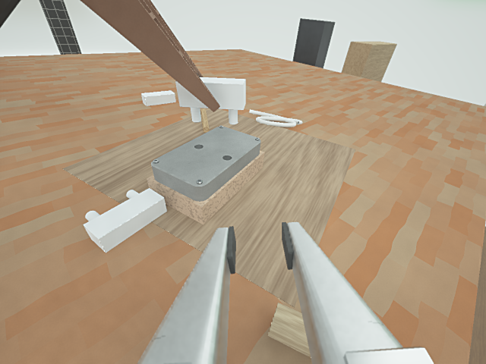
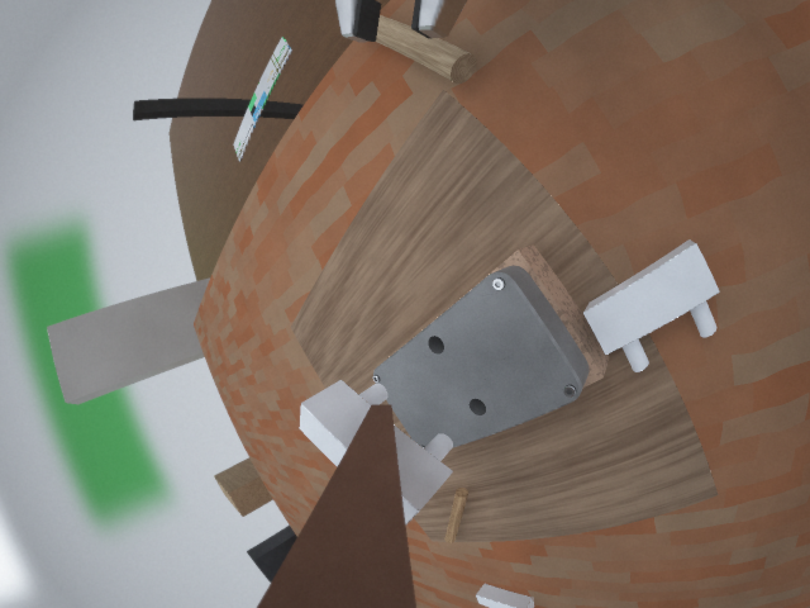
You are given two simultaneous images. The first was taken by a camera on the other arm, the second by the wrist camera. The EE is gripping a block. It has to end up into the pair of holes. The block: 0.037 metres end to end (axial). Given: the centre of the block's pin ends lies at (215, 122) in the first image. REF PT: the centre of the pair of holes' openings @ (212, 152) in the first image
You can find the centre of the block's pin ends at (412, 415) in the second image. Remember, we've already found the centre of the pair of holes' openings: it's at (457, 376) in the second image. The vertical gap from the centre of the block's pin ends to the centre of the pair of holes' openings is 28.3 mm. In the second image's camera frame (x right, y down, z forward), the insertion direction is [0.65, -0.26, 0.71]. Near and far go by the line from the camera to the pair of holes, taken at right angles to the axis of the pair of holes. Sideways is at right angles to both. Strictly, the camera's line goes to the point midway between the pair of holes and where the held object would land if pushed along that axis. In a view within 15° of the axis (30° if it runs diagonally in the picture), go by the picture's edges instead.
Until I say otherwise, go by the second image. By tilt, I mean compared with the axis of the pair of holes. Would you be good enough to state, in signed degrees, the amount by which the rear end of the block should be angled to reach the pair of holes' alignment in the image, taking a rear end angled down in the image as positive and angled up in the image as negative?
-3°
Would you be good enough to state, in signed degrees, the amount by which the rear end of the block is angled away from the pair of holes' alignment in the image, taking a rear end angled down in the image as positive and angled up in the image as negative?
+3°
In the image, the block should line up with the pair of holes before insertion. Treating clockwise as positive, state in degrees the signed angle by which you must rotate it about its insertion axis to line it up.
+25°
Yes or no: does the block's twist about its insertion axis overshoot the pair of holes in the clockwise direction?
No
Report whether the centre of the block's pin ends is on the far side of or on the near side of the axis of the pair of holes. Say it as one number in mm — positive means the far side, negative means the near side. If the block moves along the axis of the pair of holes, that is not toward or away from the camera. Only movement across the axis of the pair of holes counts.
8.4
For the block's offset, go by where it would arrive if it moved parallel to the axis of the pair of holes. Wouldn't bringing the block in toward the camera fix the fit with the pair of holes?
Yes
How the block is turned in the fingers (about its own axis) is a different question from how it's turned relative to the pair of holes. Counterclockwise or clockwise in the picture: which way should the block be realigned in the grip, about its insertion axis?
counterclockwise
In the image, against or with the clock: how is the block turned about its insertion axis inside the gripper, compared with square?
with the clock
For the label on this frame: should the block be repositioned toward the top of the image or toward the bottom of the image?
Top
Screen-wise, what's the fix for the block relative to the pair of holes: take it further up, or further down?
Take it further up on the screen.
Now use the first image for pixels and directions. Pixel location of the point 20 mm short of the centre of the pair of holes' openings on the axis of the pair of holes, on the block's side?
(212, 133)
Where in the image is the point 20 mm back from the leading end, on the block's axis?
(213, 100)
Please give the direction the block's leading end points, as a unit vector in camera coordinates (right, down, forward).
[-0.02, 0.79, 0.62]
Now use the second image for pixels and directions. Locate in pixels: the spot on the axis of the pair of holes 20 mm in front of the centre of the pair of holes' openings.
(431, 396)
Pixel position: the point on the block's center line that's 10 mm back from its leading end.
(397, 428)
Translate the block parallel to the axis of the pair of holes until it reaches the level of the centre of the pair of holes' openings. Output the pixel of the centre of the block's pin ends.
(449, 387)
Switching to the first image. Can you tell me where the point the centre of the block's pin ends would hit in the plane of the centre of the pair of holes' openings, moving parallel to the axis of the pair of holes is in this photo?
(215, 148)
